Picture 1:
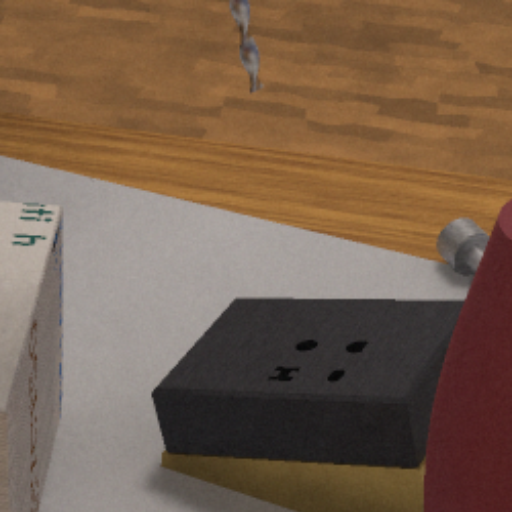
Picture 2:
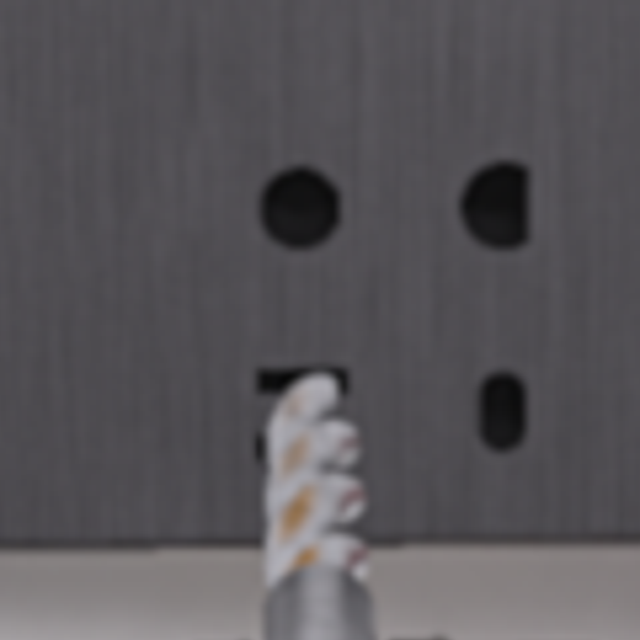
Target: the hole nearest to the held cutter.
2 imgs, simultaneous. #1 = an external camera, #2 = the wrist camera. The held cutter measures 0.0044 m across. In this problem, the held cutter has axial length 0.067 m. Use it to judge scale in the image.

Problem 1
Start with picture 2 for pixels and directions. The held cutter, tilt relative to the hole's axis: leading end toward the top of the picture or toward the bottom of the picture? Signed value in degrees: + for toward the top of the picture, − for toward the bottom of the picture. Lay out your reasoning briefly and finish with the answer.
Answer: Leading end at (313, 417)
30 mm back along its center line: (318, 570)
If it were straight, that would be at (317, 571)
The difference has a component of 1.3 px toward the top of the picture
At about 23.63 px/mm, that's 1.3 / 23.63 = 0.1 mm
Its tail end leans asin(0.1 / 30) = 0° that way
So: 0
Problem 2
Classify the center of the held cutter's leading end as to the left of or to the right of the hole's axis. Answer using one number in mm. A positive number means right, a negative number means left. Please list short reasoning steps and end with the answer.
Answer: Leading end at (313, 417), hole at (300, 208)
Gap along the axis ≈ 66.2 mm
Pushed straight in, it lands at (308, 208)
Its miss has a component of 8.4 px right
Scale that way ≈ 14.93 px/mm
Offset = 8.4 / 14.93 = 0.6 mm
So: 0.6
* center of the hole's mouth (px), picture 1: (306, 345)
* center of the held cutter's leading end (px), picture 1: (256, 89)
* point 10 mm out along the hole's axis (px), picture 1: (299, 309)
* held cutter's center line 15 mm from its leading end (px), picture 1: (243, 25)
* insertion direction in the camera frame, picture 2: [0.02, -0.34, 0.94]
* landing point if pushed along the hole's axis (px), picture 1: (308, 345)
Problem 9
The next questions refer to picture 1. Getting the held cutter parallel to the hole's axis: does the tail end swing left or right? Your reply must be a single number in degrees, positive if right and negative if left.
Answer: 0
